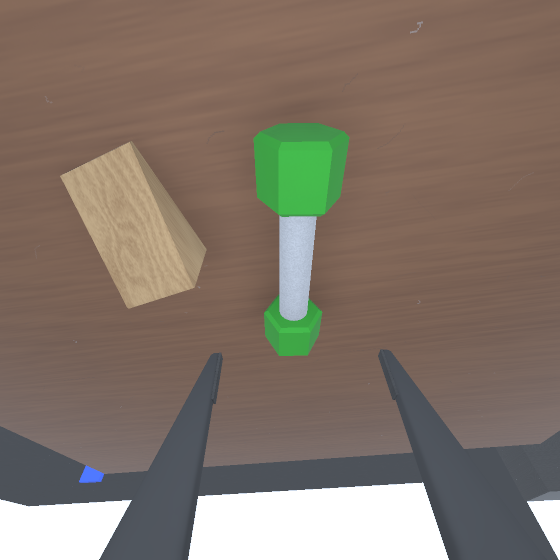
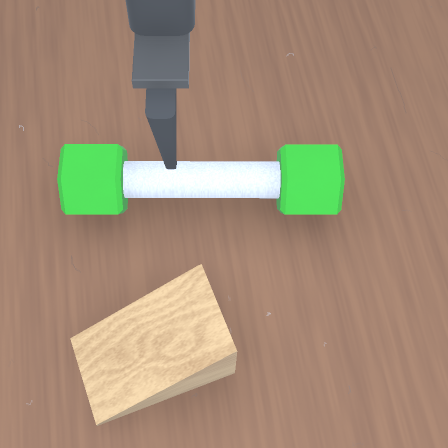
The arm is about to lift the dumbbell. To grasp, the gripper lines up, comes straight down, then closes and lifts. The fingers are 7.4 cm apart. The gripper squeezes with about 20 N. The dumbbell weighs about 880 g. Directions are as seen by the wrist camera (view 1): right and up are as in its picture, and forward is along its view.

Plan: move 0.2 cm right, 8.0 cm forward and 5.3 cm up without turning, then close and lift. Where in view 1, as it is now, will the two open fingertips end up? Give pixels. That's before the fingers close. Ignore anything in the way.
(247, 257) and (344, 255)

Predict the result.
It's held firmly, and lifts cleanly.
